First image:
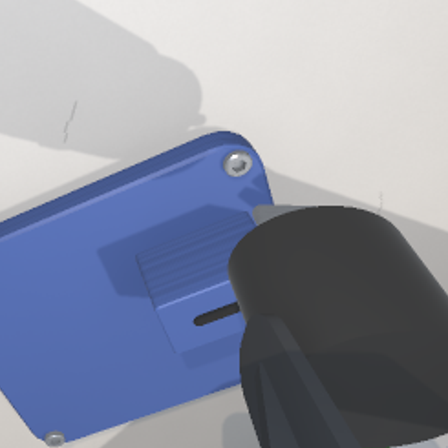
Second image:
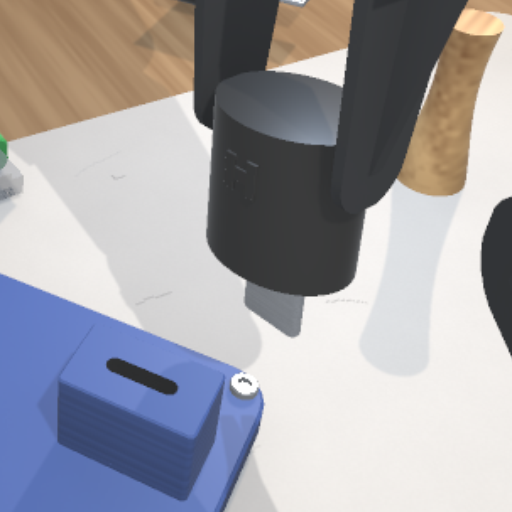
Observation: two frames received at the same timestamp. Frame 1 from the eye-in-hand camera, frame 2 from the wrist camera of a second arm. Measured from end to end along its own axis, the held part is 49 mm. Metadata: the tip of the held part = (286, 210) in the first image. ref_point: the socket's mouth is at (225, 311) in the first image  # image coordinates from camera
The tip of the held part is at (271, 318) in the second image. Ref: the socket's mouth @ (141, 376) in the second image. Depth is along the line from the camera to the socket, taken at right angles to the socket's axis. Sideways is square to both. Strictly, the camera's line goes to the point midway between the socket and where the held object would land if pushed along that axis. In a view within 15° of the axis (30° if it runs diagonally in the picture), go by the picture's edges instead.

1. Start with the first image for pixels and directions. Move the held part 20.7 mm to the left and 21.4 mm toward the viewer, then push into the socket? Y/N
No. That move goes the wrong way. Swing the held part's rear end 4 degrees to the right and 6 degrees away from the viewer, pivoting on its leading end. Turn it 26 degrees anticlockwise, as seen from its rear end. Move the held part 20.7 mm to the left and 21.4 mm away from the viewer. Then slide it straight in.
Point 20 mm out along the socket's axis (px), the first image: (257, 378)
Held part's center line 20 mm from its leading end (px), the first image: (320, 272)
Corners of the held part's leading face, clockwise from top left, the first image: (255, 204), (321, 206), (318, 217), (252, 215)
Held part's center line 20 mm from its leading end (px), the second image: (280, 237)
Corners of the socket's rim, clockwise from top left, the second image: (111, 355), (180, 384), (173, 397), (103, 368)
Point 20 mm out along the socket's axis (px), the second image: (147, 303)
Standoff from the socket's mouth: 2.4 mm
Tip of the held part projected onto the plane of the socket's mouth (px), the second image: (269, 327)
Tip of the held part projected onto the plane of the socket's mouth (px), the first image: (281, 204)
